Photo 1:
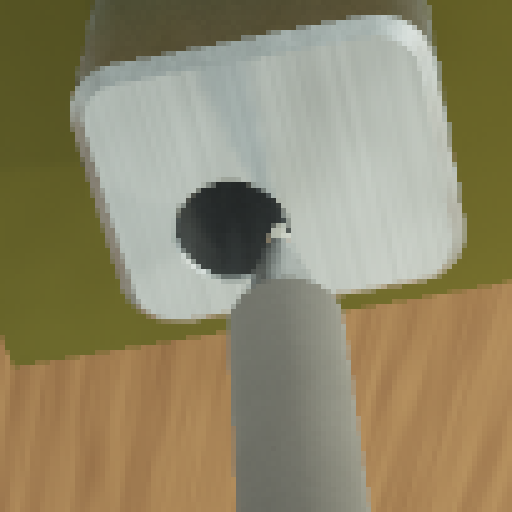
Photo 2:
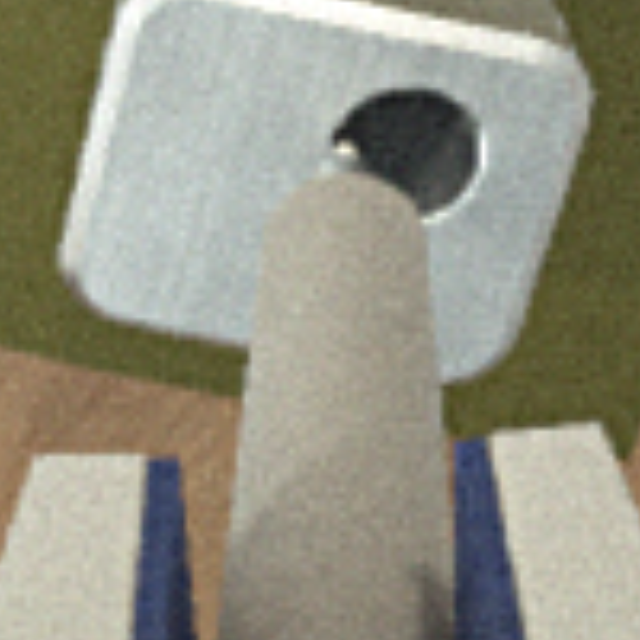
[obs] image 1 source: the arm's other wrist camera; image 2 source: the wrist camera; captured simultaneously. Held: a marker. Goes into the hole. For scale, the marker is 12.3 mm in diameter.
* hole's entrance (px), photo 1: [231, 231]
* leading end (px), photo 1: [277, 228]
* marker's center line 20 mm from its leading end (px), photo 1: [286, 332]
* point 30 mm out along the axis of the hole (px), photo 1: [223, 393]
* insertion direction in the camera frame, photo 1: [-0.03, -0.50, 0.87]
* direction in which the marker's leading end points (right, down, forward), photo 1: [-0.08, -0.50, 0.86]
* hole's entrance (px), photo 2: [406, 157]
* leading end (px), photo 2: [344, 150]
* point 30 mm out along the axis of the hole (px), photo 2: [438, 330]
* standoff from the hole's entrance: 1 mm
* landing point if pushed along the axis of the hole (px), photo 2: [344, 145]
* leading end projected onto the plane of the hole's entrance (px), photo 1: [277, 223]
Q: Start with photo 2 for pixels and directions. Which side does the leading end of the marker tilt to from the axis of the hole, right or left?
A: right
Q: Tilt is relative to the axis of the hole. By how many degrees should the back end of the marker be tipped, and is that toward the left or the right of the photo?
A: 2°, toward the right.
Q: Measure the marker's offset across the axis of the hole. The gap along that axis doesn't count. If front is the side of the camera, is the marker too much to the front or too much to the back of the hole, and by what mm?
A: Too much to the front, 2 mm.
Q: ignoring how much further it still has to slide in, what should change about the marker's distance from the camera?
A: make it farther
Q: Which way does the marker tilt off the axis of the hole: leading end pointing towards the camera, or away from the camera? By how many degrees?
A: 2° away
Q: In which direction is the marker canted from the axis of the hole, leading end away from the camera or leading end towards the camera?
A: away
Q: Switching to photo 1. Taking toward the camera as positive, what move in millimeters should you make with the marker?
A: -1 mm
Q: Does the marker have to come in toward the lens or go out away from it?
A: out
